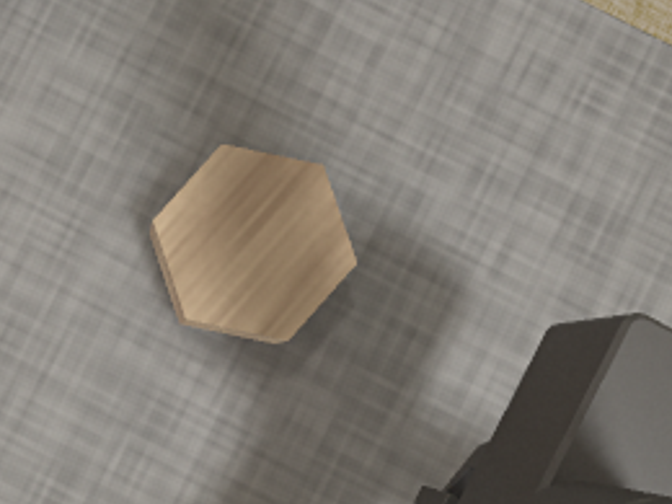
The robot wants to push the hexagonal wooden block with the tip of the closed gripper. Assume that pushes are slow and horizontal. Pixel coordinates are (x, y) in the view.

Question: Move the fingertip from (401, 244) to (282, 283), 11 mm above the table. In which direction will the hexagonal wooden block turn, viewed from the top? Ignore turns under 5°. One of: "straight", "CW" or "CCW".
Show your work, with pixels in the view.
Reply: In the view, it goes mostly left.
The center of mass is at (249, 247).
The push's line passes below the center of mass.
Pushing left, below the center of mass, turns it clockwise.
Answer: CW
